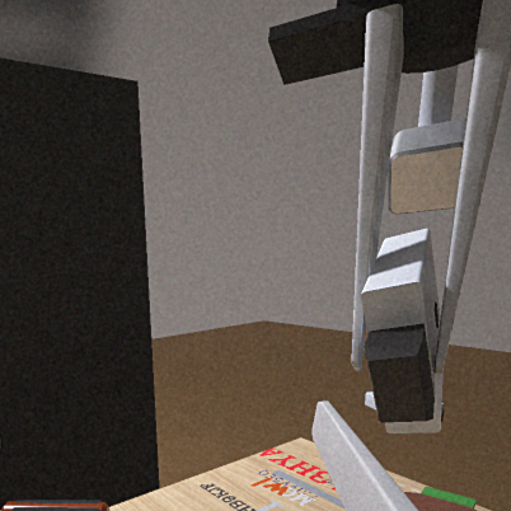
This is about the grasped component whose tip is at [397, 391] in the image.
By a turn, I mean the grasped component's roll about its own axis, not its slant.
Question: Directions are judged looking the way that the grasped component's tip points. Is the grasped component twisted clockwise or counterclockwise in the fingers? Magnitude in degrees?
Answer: clockwise, 12°
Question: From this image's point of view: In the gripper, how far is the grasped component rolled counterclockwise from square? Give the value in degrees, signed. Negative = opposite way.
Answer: 12
